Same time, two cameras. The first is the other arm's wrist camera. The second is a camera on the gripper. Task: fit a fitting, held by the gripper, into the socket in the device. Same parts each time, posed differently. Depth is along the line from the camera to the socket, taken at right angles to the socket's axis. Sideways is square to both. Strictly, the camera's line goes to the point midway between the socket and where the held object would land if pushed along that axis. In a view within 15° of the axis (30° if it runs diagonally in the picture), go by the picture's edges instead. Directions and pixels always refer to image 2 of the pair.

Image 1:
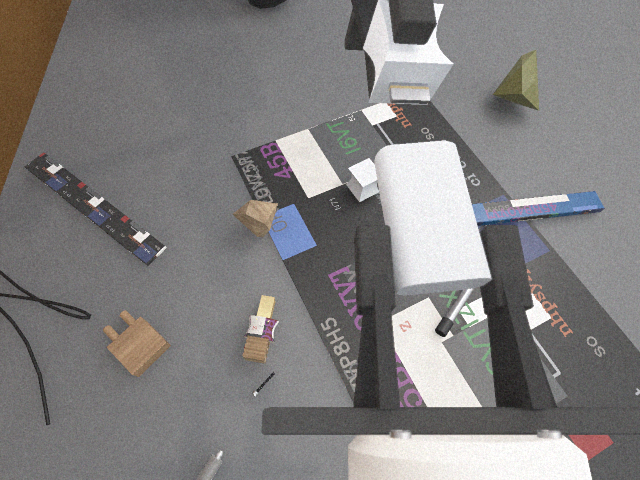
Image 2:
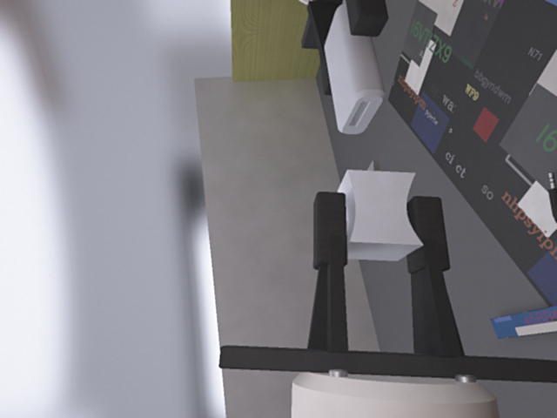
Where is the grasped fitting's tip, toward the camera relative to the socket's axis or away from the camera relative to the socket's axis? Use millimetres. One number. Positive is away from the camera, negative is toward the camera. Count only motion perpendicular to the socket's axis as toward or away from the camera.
4.8

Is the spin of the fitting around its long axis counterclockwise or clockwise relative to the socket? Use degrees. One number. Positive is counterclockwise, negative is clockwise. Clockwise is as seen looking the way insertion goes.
7

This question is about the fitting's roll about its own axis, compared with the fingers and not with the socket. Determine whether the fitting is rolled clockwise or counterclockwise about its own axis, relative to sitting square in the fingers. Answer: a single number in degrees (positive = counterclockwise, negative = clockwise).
0
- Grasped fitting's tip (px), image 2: (370, 168)
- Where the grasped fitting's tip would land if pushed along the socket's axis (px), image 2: (361, 121)
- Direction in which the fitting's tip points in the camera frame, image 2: [0.04, -0.94, 0.35]

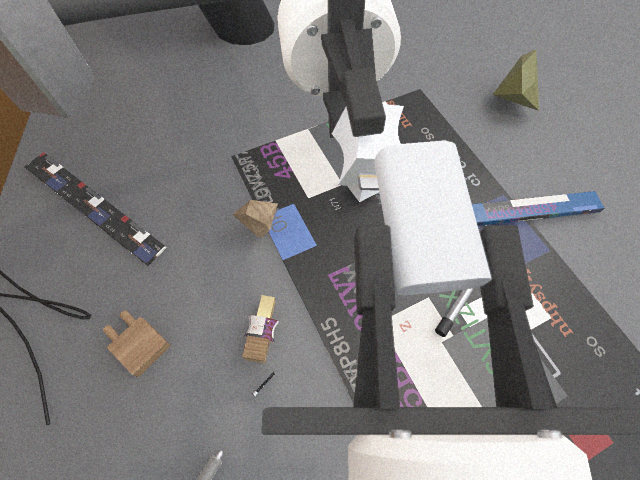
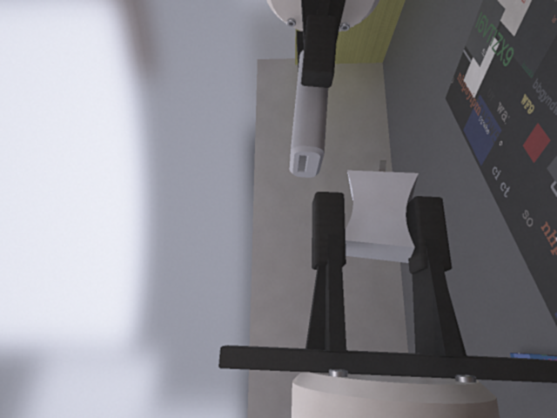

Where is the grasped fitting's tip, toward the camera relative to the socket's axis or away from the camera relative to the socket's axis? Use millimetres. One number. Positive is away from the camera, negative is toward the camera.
-2.9

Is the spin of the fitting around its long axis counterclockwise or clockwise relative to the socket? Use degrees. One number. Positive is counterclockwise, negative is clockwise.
15

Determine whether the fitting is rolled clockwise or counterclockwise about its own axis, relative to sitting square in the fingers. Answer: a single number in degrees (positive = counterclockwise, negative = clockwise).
16
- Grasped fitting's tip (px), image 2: (382, 168)
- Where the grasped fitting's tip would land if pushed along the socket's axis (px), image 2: (382, 162)
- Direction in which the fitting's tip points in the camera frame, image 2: [0.17, -0.94, 0.31]

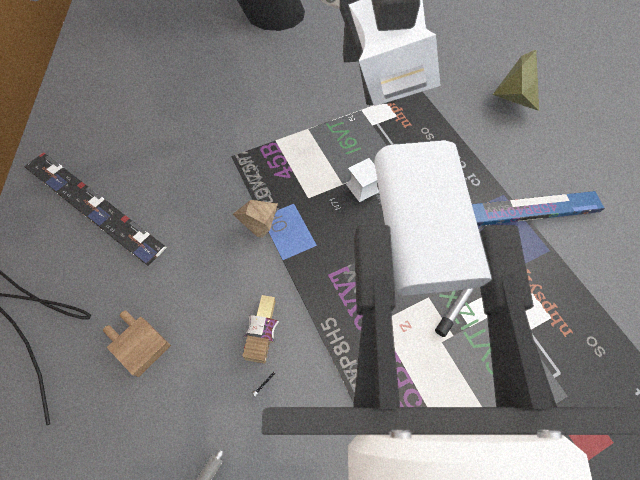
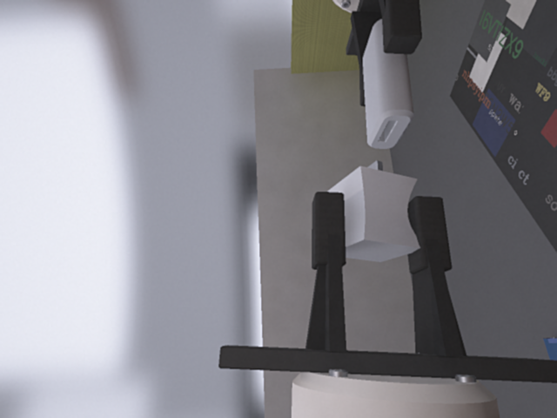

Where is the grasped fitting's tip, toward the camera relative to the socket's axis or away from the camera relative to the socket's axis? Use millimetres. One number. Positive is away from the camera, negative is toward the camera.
-3.4

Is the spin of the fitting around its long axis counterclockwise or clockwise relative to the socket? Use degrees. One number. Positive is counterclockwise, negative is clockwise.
-19

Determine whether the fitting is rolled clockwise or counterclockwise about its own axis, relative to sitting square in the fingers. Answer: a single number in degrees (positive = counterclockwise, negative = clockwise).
-19
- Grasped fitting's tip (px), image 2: (368, 168)
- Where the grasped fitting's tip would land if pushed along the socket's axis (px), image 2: (366, 130)
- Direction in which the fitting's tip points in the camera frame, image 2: [0.04, -0.94, 0.35]

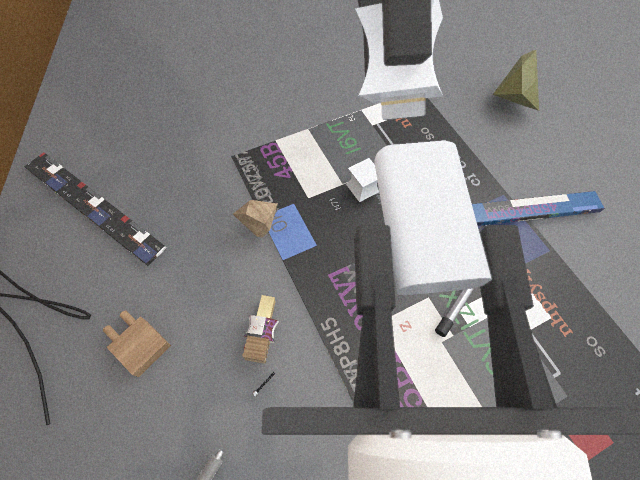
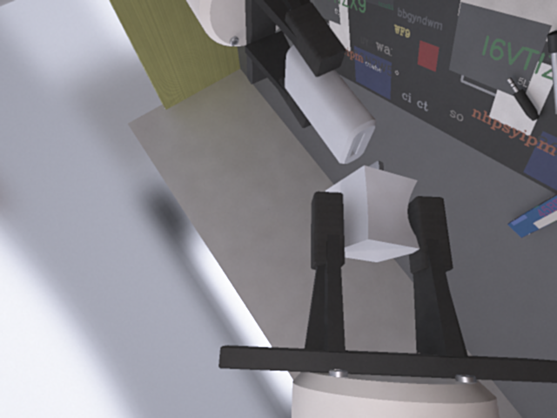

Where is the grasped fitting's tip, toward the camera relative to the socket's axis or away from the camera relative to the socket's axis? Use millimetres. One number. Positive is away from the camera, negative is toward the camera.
-2.6

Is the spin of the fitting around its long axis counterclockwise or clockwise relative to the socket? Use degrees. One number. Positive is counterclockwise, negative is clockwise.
-24

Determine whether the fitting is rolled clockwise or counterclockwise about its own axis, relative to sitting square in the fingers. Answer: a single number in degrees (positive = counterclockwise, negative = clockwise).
-24
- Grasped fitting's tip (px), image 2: (368, 168)
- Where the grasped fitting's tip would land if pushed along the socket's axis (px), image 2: (351, 147)
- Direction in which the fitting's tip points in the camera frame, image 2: [0.04, -0.94, 0.35]

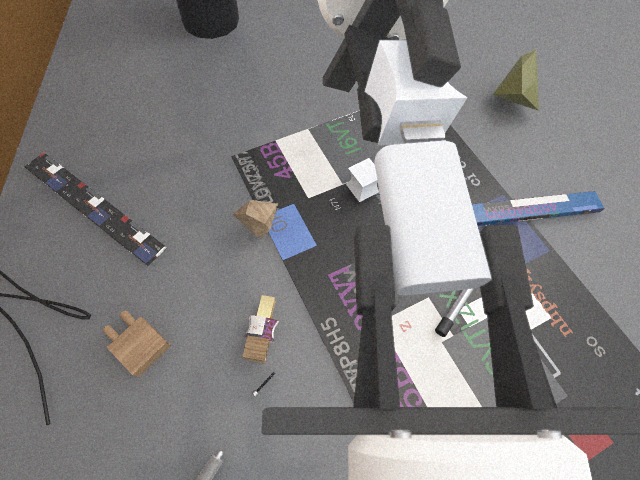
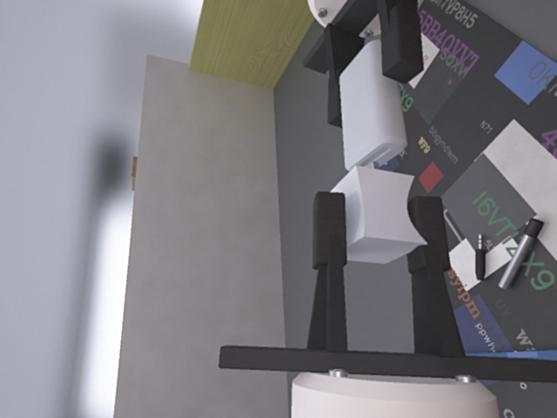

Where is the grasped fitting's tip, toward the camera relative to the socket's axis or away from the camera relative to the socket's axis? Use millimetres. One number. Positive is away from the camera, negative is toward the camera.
3.5

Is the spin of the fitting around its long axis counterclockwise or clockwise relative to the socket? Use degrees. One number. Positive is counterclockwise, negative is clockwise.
6

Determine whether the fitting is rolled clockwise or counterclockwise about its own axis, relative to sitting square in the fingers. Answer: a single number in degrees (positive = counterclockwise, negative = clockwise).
-16
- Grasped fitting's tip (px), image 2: (365, 170)
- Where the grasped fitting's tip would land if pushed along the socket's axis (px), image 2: (364, 163)
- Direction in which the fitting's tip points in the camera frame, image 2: [0.00, -0.91, 0.42]
